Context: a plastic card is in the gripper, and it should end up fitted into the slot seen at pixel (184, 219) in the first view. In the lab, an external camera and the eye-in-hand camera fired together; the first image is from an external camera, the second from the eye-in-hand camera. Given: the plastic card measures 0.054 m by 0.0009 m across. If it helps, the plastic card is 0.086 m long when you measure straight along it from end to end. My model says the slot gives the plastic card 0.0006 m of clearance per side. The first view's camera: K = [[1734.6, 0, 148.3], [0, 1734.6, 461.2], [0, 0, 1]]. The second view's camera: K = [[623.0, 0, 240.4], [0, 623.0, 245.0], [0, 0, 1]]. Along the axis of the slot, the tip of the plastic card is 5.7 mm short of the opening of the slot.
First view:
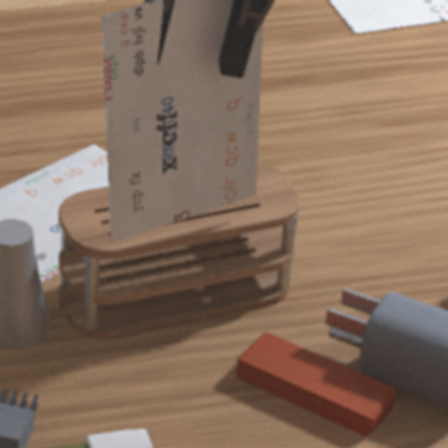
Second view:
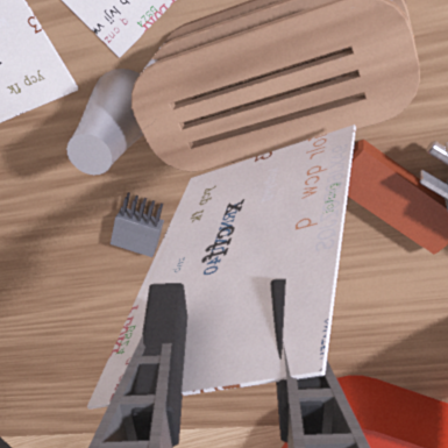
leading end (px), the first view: (184, 218)
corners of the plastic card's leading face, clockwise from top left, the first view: (114, 240), (251, 195), (252, 196), (115, 241)
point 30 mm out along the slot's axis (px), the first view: (189, 143)
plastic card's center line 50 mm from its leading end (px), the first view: (184, 93)
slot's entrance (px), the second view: (272, 122)
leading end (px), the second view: (268, 153)
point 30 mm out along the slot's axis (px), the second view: (259, 173)
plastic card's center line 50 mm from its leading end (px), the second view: (232, 267)
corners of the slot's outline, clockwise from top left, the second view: (188, 143), (363, 92), (365, 99), (191, 149)
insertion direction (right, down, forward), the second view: [0.15, -0.59, 0.79]
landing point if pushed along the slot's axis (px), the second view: (270, 144)
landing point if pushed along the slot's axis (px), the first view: (183, 232)
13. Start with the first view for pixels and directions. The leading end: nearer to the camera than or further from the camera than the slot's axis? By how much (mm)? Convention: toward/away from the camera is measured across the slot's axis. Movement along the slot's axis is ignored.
nearer, 7.5 mm
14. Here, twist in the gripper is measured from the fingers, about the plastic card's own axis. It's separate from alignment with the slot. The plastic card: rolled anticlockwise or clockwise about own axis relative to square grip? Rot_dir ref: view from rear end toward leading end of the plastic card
anticlockwise
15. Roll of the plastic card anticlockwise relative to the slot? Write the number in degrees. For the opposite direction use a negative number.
+5
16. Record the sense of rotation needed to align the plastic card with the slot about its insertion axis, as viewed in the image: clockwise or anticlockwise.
clockwise
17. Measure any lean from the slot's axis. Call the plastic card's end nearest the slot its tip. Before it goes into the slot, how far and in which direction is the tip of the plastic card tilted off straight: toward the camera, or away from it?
4° away from the camera
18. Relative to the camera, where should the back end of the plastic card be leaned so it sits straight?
Away from the camera
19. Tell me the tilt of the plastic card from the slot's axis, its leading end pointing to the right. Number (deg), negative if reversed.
+3
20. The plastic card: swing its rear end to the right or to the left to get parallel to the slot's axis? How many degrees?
right, 3 deg
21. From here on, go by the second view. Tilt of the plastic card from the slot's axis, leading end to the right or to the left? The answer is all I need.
right
